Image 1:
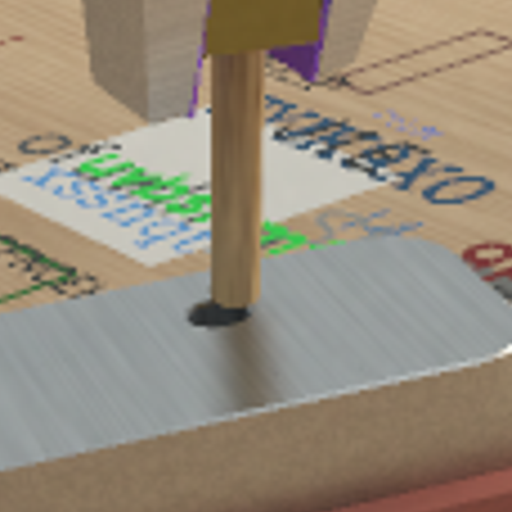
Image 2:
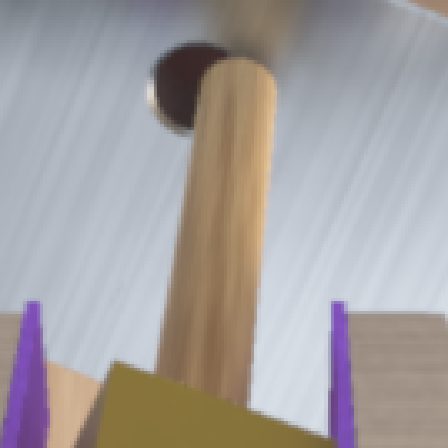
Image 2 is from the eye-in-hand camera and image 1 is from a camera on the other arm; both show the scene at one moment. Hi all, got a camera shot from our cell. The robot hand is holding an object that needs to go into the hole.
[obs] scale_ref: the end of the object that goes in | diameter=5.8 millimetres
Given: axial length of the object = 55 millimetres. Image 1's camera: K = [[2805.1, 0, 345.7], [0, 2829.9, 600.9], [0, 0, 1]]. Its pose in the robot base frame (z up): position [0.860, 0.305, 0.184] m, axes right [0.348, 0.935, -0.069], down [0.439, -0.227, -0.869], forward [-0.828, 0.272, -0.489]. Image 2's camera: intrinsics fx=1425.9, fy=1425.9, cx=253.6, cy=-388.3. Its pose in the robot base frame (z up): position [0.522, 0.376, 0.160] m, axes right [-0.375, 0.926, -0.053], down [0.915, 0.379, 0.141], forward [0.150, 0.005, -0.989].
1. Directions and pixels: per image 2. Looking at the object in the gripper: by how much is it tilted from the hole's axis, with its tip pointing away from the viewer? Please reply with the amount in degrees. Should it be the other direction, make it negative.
-10
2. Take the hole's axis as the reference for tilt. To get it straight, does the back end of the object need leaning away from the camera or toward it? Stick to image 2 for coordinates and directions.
Toward the camera
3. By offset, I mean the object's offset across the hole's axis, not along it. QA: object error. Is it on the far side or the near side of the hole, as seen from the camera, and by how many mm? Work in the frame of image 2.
Near side, 1.2 mm
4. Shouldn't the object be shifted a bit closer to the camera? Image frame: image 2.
No
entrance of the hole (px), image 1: (218, 312)
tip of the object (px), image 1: (234, 297)
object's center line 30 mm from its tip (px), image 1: (238, 59)
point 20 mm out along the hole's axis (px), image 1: (201, 146)
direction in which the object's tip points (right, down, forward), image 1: [-0.04, 0.79, 0.61]
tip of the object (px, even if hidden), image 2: (239, 86)
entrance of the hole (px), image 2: (198, 91)
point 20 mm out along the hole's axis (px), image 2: (169, 239)
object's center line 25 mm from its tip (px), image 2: (206, 347)
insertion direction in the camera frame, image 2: [0.05, -0.14, 0.99]
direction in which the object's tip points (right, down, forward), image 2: [0.07, -0.31, 0.95]
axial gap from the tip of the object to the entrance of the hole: 0.6 mm
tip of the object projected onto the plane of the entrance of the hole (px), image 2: (239, 82)
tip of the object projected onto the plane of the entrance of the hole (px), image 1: (235, 302)
